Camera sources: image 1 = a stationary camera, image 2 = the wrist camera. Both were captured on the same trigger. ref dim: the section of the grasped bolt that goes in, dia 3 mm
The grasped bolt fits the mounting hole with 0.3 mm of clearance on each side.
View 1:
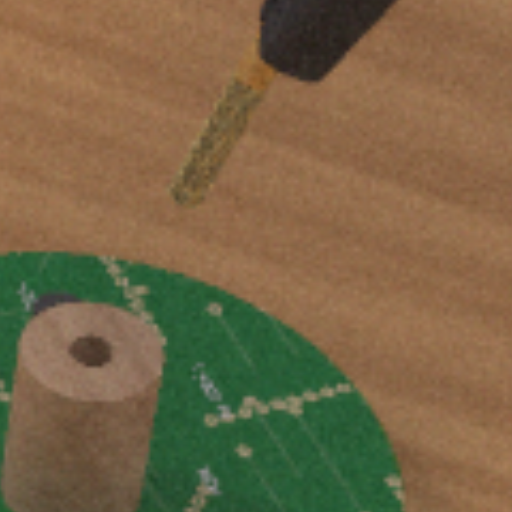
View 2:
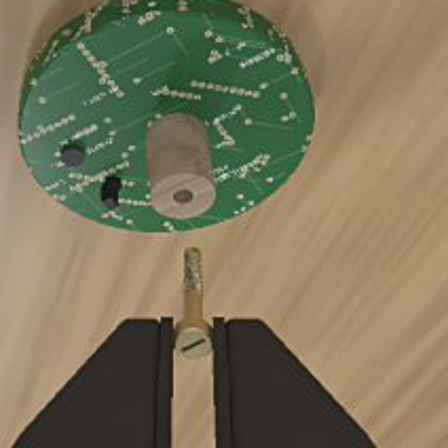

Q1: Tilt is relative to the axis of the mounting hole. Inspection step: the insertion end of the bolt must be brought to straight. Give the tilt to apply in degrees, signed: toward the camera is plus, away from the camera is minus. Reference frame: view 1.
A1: -5°
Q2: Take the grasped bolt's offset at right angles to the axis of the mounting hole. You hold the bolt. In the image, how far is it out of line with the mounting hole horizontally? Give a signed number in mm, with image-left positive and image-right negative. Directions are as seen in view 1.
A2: -5.2 mm
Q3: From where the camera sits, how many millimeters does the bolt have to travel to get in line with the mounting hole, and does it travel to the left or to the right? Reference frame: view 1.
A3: 5.2 mm, to the left
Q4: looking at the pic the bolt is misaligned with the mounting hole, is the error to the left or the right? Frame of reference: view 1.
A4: to the right
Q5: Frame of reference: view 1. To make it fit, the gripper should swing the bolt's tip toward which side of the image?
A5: Right
